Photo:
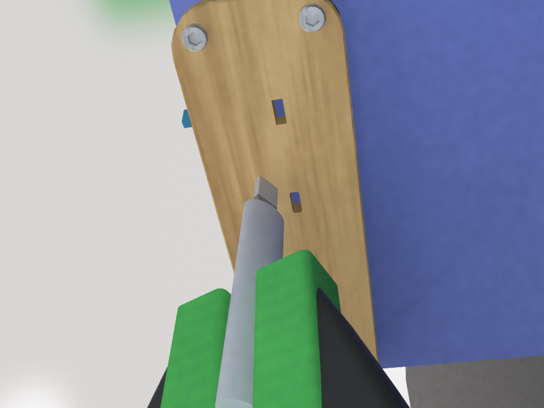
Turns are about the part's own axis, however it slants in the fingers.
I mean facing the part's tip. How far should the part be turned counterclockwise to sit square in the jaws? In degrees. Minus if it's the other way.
17

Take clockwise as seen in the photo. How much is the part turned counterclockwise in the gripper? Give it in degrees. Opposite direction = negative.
17

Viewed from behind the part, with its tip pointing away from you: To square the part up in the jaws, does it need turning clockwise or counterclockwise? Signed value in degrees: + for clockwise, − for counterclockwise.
17
